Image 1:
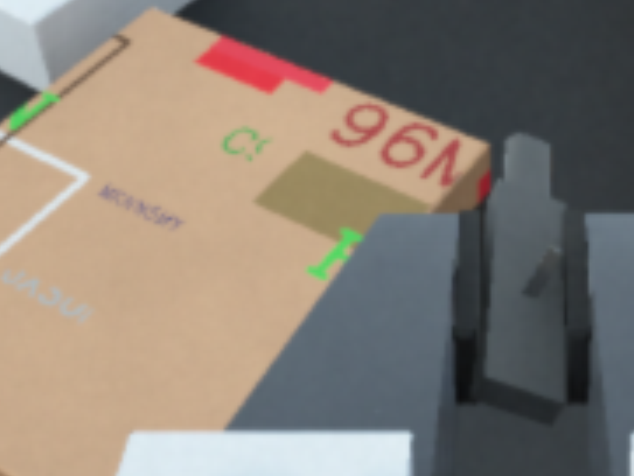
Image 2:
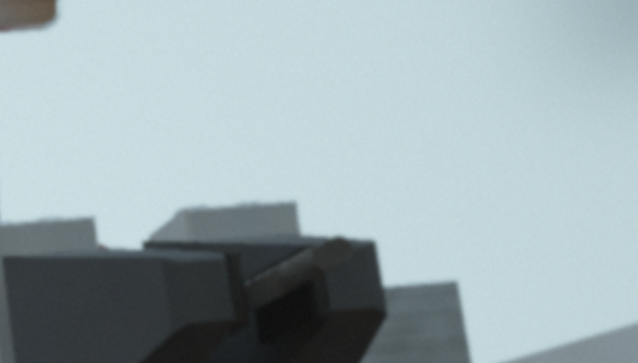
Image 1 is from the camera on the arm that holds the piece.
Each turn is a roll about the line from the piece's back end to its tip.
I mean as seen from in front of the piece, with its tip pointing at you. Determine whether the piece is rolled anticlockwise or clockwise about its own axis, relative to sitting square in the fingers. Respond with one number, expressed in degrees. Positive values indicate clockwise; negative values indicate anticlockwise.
-24
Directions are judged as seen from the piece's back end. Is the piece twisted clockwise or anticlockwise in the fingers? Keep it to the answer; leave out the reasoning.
Clockwise
